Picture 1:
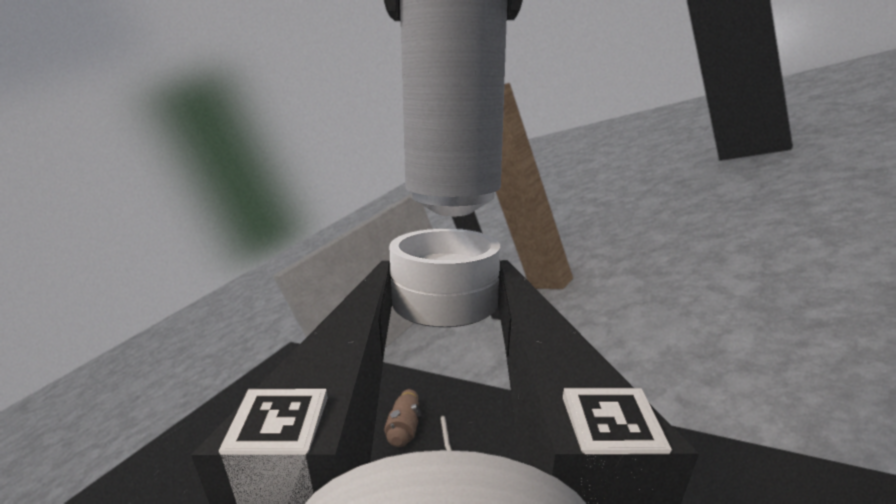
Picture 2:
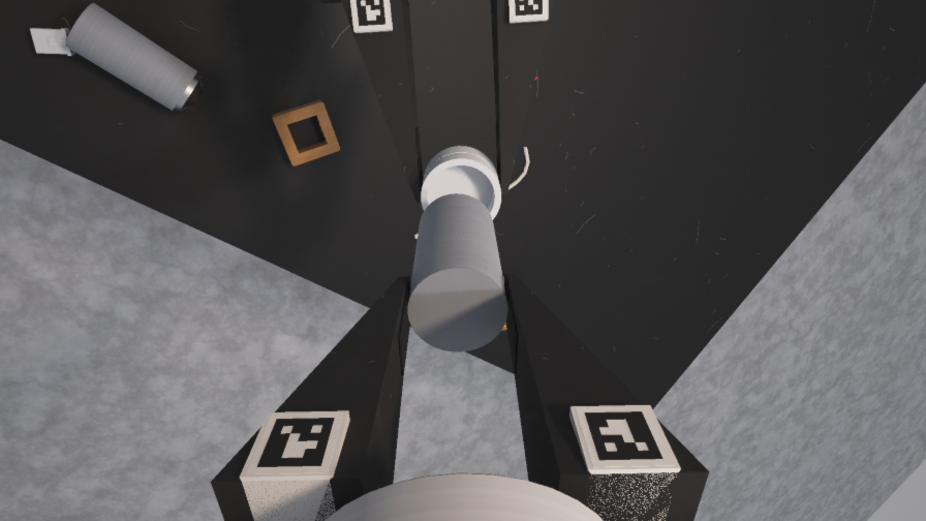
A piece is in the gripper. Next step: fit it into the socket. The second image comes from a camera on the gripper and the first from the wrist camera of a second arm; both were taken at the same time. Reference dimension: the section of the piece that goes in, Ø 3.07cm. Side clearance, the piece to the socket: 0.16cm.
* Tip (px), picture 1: (452, 211)
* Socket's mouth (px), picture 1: (444, 244)
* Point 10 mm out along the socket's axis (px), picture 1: (444, 218)
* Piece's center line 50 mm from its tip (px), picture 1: (453, 69)
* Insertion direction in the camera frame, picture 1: [0.00, 0.95, 0.32]
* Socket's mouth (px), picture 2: (461, 197)
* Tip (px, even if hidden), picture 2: (456, 220)
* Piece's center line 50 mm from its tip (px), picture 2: (457, 269)
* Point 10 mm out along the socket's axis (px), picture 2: (461, 205)
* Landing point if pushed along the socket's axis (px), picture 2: (456, 212)
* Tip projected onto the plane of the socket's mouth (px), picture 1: (452, 238)

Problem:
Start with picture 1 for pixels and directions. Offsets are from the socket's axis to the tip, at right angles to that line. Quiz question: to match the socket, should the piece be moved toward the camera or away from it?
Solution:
Toward it
